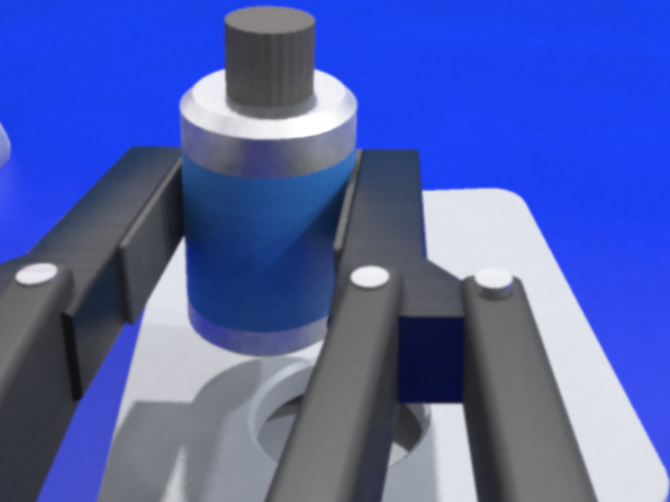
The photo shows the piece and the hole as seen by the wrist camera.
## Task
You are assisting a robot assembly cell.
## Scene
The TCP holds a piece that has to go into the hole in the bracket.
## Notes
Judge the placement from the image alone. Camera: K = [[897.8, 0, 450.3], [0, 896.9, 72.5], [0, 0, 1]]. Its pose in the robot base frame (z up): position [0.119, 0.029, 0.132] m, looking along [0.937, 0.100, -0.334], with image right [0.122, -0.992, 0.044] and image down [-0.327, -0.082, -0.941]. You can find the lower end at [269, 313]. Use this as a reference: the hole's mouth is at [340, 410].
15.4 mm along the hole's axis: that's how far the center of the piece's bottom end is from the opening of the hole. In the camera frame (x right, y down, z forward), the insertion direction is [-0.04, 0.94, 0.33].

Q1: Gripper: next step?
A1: Move the piece 12.2 mm right and 8.2 mm toward the camera. Then slide it straight in.

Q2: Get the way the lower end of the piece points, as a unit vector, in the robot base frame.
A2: [0.02, 0.03, -1.00]

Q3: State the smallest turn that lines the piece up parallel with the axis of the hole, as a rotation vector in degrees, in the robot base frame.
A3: [-2, 1, 0]

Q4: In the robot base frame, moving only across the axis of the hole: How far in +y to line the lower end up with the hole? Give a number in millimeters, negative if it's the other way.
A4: -14.0

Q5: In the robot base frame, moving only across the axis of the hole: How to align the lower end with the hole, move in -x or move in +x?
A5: -x

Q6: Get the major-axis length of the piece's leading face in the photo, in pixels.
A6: 137 px

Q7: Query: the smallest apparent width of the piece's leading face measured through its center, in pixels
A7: 81 px

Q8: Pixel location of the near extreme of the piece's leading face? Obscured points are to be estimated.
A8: [267, 357]

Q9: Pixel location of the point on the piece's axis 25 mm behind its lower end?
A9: [270, 188]

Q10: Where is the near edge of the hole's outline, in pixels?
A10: [344, 474]

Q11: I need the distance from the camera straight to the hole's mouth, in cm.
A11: 17.1 cm

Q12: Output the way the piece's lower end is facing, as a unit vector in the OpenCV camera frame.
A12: [-0.07, 0.93, 0.35]

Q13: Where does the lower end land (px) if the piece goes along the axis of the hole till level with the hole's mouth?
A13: [271, 384]

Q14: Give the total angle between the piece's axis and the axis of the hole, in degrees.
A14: 2 degrees
